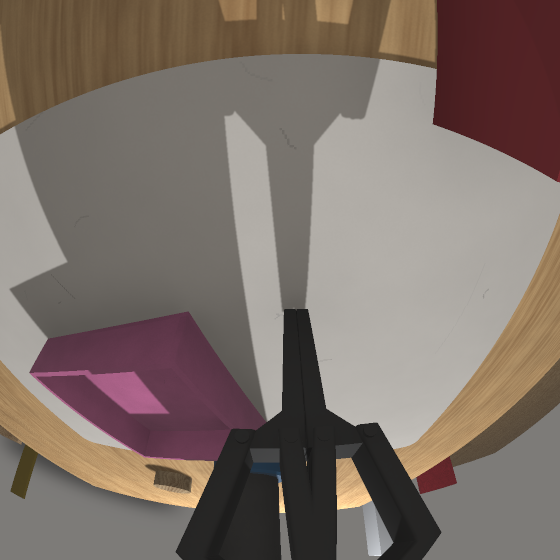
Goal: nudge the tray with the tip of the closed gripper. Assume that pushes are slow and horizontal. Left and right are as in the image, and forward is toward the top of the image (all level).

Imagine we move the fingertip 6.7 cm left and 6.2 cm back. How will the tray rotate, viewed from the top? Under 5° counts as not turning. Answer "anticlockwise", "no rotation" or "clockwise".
no rotation

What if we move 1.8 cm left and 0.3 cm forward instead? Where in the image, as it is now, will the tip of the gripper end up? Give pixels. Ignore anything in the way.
(255, 318)
